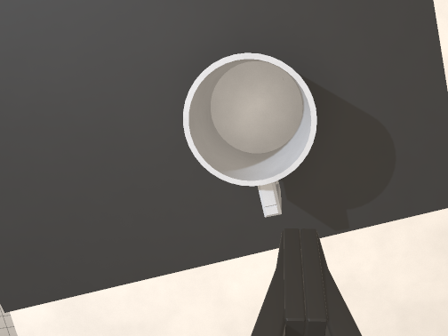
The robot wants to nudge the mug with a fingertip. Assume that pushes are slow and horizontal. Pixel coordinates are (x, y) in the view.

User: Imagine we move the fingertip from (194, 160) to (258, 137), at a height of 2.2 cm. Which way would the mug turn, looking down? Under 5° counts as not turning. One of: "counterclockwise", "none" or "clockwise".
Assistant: counterclockwise
